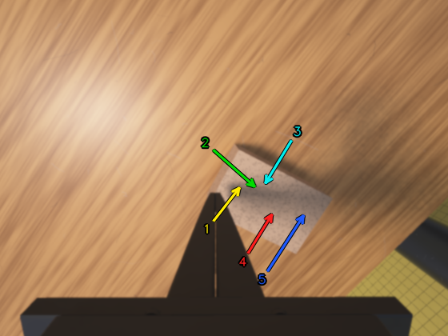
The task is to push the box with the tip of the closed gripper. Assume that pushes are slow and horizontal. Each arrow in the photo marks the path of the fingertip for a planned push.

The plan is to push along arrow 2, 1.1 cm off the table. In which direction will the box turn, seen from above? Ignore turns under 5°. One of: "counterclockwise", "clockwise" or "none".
none
